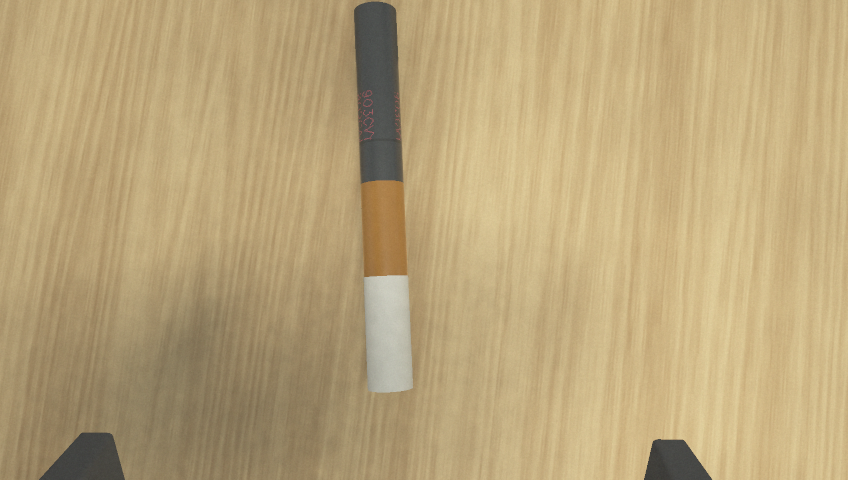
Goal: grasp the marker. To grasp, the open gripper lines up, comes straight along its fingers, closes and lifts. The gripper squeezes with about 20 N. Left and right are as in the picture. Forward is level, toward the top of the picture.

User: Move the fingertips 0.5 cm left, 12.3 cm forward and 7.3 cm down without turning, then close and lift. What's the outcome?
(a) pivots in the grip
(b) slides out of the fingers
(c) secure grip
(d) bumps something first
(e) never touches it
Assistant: e

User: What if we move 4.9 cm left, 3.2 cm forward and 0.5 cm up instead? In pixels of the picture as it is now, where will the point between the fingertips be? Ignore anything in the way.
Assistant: (113, 297)

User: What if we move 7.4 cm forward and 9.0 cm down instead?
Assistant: (401, 172)

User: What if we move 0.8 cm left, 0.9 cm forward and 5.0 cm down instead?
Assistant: (367, 379)

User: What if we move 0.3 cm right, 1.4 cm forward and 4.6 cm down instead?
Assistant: (406, 362)
